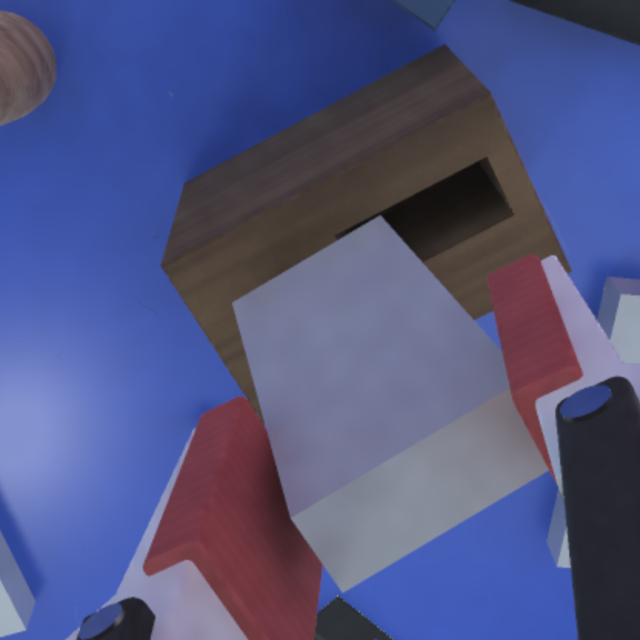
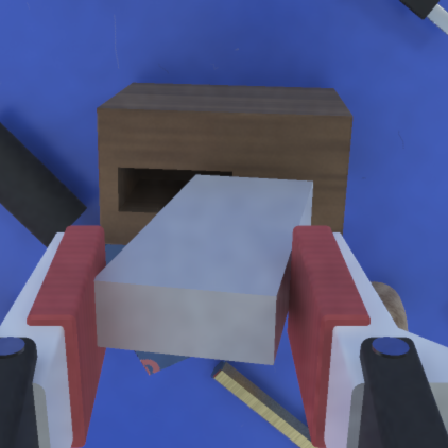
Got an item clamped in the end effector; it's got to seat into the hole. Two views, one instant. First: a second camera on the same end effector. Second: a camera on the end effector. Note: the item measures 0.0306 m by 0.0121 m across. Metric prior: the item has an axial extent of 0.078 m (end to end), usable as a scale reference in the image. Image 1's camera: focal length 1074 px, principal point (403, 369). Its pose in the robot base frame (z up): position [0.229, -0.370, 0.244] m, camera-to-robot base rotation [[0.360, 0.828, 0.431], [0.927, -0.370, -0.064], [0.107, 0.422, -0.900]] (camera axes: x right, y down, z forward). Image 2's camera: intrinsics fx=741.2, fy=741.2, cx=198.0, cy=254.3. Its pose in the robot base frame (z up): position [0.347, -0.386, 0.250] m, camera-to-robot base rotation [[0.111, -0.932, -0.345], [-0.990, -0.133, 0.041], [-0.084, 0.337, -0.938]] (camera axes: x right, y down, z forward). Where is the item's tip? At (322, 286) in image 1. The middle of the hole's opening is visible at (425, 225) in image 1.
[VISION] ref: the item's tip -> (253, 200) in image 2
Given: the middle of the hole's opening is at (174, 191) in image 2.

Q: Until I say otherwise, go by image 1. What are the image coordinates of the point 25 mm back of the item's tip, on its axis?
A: (347, 332)
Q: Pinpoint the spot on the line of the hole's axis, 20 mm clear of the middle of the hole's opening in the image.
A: (440, 261)
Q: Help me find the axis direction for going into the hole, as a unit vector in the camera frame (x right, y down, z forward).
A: [-0.11, -0.42, 0.90]
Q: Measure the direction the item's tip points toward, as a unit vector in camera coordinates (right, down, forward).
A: [-0.23, -0.36, 0.90]
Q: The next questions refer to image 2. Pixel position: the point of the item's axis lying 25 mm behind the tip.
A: (236, 228)
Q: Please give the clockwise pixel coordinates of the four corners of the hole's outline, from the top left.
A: (117, 167), (232, 171), (230, 216), (118, 211)
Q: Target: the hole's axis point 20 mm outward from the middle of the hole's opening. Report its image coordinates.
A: (165, 212)
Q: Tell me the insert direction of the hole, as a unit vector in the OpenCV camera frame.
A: [0.08, -0.34, 0.94]
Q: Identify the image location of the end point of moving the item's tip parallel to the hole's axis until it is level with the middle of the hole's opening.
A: (253, 195)
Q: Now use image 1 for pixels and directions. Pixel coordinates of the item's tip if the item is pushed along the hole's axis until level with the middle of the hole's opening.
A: (321, 277)
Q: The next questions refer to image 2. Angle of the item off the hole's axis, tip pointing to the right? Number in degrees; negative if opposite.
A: 7.6
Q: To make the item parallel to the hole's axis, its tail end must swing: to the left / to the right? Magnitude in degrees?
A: 7.6 degrees right
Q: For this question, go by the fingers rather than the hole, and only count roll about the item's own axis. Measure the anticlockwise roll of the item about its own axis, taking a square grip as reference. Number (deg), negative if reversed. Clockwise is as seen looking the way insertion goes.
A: -0.2
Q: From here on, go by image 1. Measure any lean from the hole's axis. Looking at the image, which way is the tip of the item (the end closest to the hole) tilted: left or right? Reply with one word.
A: left
